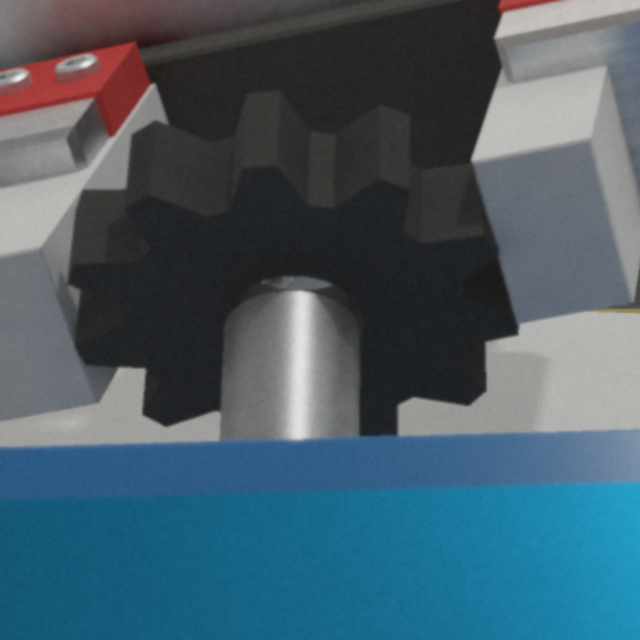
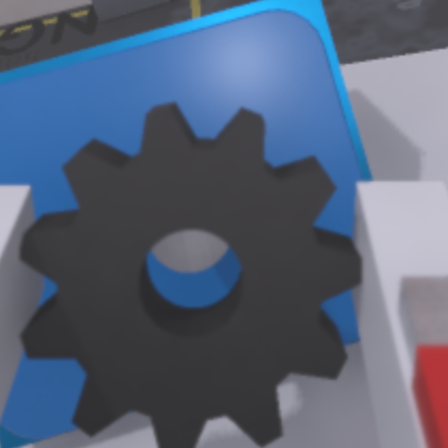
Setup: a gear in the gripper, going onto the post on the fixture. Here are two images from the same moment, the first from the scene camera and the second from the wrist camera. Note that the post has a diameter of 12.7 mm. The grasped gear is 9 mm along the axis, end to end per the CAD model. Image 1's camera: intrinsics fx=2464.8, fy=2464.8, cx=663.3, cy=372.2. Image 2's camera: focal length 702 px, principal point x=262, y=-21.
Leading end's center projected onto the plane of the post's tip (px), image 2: x=196, y=251

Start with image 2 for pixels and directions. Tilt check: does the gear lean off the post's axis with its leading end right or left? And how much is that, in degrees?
1° left
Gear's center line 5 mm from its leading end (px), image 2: x=192, y=271
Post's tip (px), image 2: x=189, y=226
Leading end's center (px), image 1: x=295, y=320

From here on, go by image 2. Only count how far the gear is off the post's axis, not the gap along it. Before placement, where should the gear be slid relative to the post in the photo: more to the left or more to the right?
It should be slid more to the left.

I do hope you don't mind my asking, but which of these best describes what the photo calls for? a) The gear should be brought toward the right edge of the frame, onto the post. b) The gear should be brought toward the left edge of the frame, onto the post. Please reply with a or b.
b
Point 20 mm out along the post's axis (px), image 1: x=297, y=170
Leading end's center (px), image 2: x=194, y=259
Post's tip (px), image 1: x=292, y=331
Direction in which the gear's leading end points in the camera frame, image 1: [0.06, 0.78, -0.62]
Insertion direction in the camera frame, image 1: [0.06, 0.81, -0.58]

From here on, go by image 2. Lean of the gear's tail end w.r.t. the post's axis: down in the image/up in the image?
Down
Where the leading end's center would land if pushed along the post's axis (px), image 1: x=294, y=354
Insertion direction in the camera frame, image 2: [-0.03, 0.12, 0.99]
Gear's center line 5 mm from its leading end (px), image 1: x=296, y=281
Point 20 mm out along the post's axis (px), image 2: x=176, y=265

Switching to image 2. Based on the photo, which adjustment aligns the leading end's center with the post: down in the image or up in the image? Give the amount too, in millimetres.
3.5 mm up

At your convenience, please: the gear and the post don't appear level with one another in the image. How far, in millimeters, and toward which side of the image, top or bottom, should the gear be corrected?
Toward the top, 3.5 mm

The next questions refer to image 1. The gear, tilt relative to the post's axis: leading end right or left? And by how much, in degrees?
0°

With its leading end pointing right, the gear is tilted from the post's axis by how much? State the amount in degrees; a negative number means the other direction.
0
